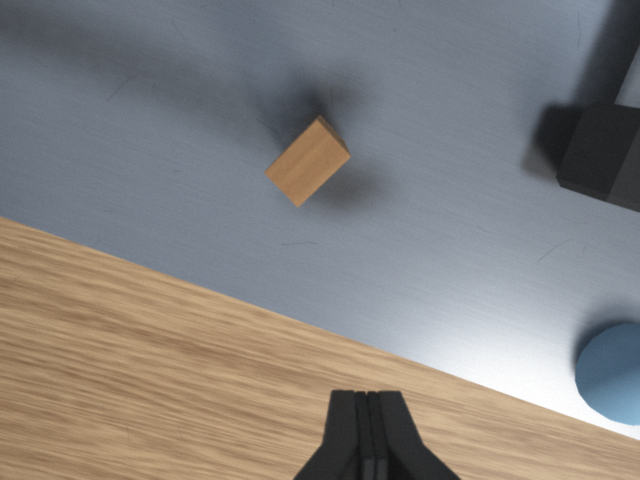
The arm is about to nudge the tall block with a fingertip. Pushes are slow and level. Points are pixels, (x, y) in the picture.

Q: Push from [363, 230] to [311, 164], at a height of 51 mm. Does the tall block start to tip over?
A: Yes
